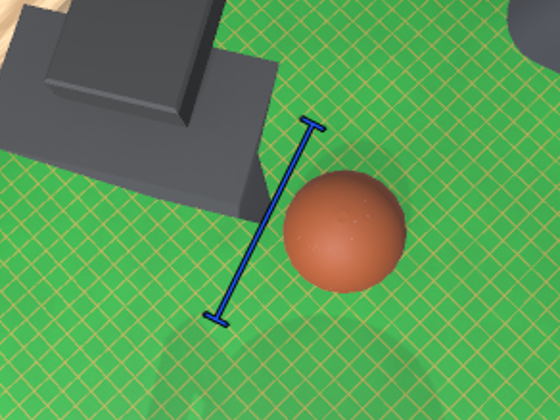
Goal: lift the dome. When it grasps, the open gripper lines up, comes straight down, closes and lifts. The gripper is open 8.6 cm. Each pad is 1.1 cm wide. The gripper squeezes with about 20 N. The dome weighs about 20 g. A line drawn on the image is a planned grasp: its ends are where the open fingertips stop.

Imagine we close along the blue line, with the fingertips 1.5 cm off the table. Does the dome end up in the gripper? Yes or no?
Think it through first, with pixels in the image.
Open fingertips: (216, 319) and (312, 124)
Way in: clear.
Between the pads: nothing. They close 0.2 cm to the side of it.
Answer: No
